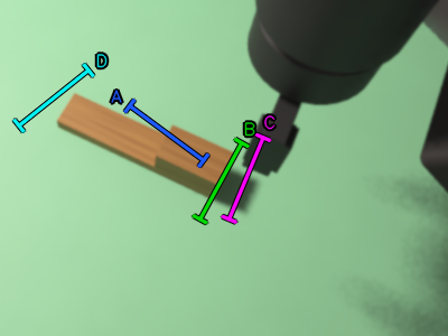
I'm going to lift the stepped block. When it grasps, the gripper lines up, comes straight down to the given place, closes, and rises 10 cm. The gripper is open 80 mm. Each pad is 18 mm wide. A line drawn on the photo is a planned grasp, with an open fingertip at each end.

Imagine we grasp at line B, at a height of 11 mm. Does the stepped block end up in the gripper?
Yes.
